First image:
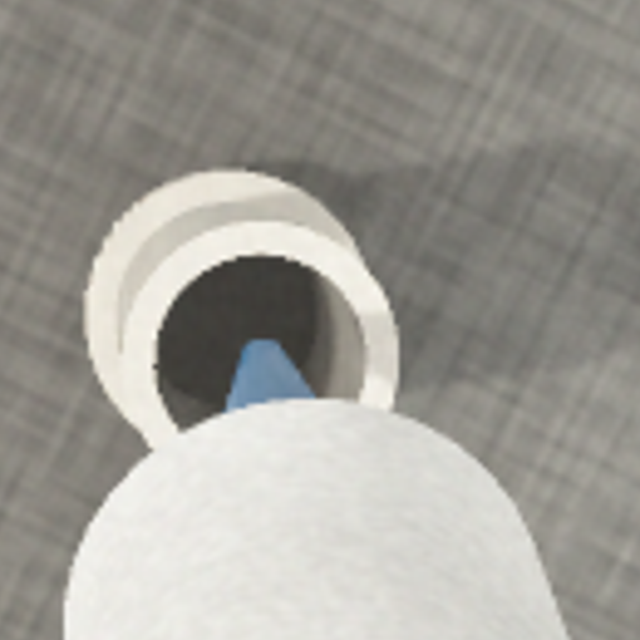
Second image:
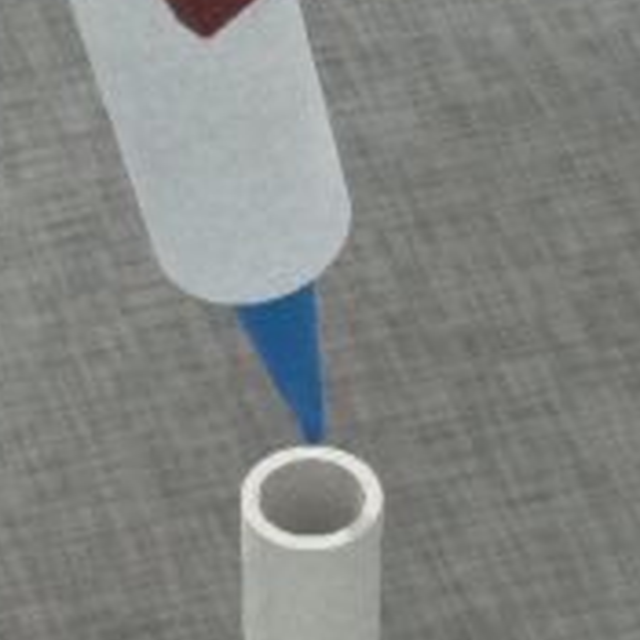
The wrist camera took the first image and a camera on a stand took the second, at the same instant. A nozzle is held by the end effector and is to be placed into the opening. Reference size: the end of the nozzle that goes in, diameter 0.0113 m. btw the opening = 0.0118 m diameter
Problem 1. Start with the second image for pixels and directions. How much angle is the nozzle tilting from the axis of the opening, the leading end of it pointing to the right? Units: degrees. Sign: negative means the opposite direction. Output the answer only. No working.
+10
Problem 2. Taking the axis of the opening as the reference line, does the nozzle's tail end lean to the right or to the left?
Left
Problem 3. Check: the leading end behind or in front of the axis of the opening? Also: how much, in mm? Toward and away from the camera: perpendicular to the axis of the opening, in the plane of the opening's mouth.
Behind, 0.8 mm
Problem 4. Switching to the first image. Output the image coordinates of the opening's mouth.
(260, 361)
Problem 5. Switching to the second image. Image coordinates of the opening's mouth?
(311, 497)
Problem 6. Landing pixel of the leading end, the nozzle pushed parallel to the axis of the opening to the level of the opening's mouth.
(314, 491)
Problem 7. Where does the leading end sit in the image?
(314, 436)
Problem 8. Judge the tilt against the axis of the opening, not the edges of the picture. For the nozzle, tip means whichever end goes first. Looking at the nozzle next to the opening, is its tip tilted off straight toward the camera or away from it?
Its tip is tilted off away from the camera.
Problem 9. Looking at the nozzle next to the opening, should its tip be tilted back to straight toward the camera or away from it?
Its tip should be tilted back toward the camera.
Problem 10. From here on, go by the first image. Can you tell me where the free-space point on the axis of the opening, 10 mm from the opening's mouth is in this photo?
(271, 377)
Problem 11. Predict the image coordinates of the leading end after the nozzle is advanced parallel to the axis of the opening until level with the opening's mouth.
(253, 346)
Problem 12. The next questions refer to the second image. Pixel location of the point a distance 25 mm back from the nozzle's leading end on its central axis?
(272, 292)
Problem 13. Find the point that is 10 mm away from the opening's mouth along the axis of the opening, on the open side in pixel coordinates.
(311, 432)
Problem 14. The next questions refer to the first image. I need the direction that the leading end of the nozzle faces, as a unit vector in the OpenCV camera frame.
[0.00, -0.40, 0.92]
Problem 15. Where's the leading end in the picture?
(262, 359)
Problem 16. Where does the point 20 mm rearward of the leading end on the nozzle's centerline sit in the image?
(283, 491)
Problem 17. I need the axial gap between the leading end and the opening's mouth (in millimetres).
8.7 mm
